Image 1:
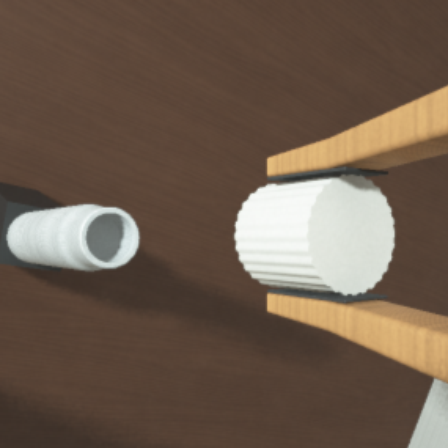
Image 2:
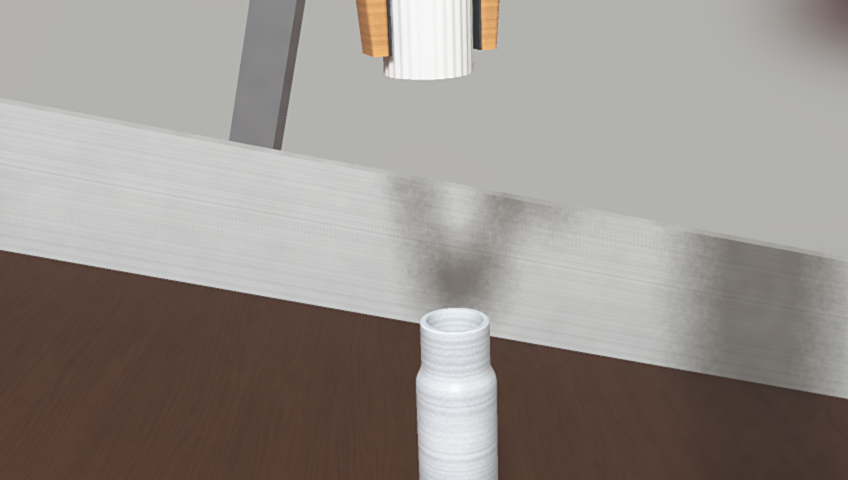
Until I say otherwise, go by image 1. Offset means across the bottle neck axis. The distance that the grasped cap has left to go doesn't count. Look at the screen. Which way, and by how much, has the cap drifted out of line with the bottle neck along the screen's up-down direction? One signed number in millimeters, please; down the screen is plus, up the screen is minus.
-0.7 mm
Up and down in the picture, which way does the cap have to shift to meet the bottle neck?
Down
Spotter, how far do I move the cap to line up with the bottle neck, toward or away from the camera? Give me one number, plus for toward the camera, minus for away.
+18.6 mm
